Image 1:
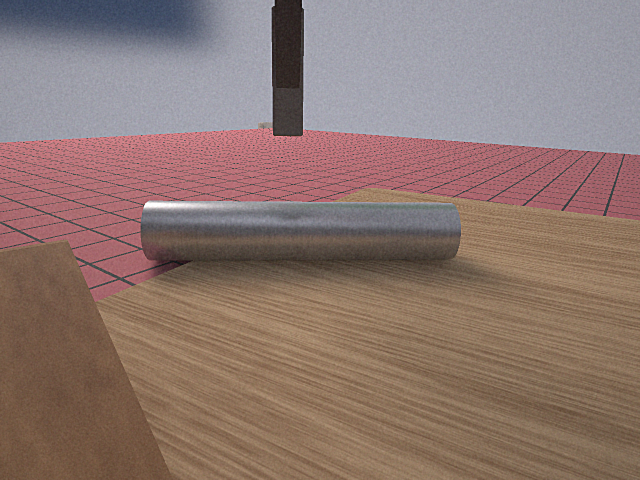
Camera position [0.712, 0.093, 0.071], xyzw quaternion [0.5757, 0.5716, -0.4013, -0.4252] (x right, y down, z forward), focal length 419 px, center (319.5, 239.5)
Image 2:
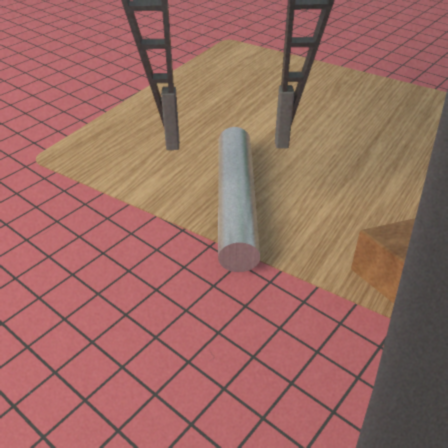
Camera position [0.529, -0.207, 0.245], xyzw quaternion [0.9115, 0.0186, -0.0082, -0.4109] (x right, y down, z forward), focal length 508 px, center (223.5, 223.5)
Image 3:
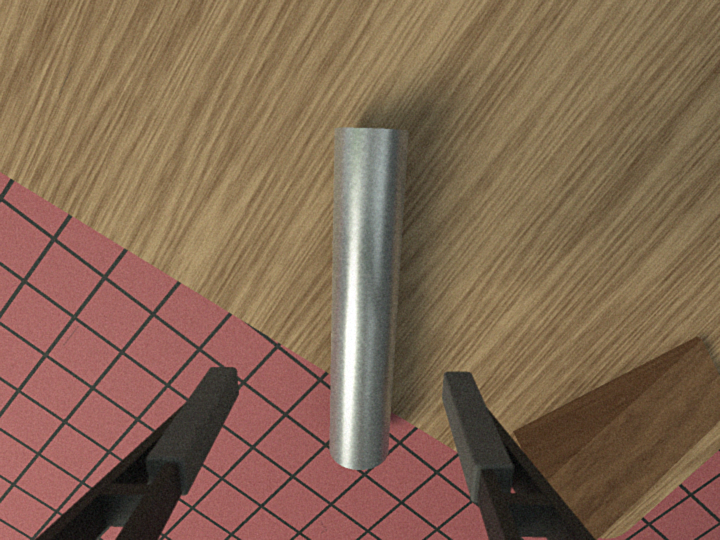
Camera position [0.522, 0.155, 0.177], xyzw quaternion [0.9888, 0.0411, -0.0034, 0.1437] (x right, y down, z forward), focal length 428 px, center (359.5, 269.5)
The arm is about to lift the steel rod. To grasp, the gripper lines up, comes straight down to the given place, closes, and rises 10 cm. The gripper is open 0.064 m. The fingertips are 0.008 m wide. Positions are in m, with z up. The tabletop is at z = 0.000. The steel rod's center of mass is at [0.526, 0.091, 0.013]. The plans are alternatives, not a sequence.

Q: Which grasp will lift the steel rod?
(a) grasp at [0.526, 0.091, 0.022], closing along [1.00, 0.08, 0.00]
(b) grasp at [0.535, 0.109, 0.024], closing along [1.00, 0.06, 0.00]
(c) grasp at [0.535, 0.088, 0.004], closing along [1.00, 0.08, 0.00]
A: (c)
